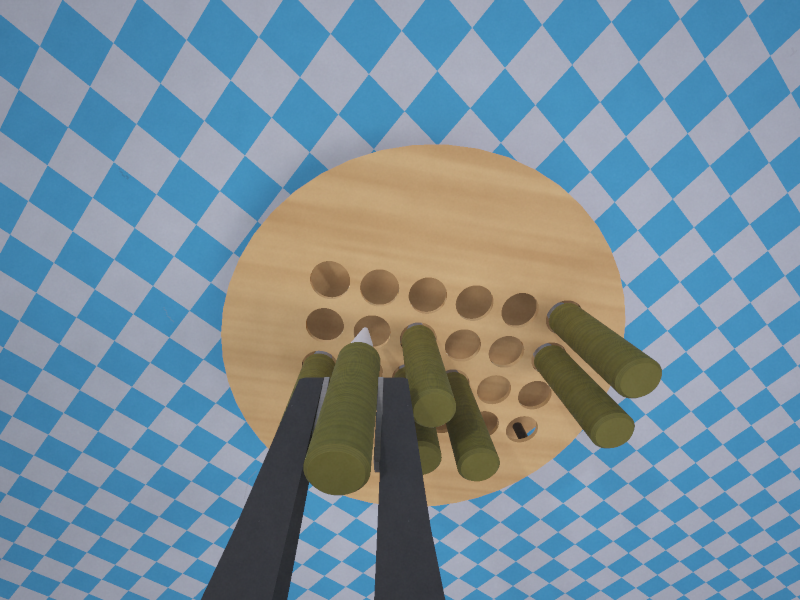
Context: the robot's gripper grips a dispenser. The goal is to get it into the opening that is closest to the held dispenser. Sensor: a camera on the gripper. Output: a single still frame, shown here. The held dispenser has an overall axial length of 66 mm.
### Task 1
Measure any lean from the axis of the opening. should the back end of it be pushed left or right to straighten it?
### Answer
right

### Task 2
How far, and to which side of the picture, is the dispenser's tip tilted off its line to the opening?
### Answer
2° to the right

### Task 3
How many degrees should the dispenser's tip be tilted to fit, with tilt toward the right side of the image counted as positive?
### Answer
-2°

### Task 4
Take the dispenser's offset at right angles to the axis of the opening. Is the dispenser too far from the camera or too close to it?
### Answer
Too close to the camera, by 4.2 mm.

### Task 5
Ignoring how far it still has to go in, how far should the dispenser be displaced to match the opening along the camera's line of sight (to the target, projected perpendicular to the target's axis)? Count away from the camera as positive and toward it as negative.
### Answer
+4.2 mm

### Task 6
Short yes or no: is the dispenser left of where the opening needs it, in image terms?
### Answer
Yes

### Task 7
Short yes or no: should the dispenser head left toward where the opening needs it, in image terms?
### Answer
No
